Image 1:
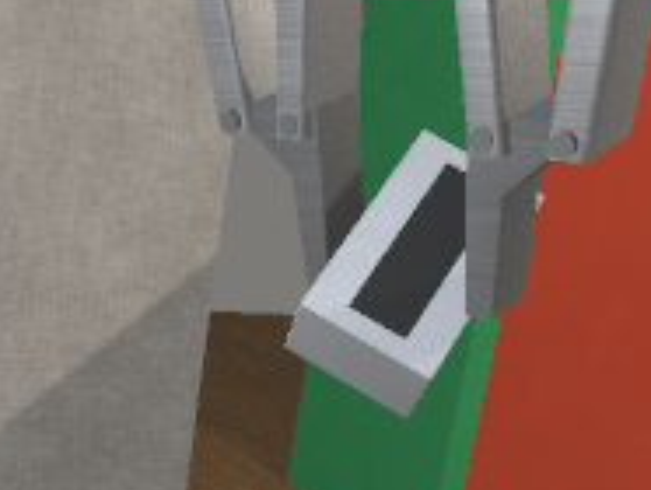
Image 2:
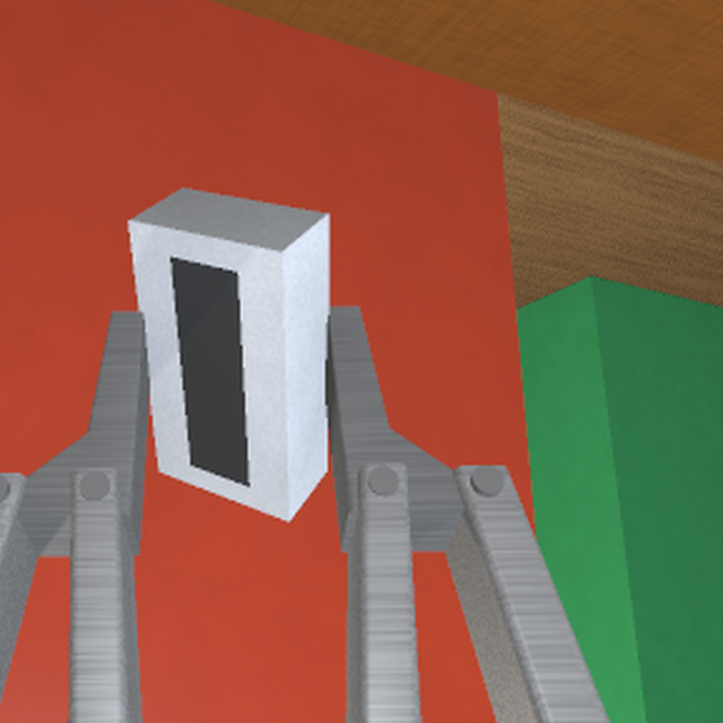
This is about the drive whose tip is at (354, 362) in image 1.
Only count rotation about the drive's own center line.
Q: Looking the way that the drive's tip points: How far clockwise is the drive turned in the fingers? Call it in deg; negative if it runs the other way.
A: -32

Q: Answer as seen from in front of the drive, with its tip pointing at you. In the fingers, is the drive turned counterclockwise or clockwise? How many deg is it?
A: clockwise, 32 degrees

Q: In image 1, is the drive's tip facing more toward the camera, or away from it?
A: toward
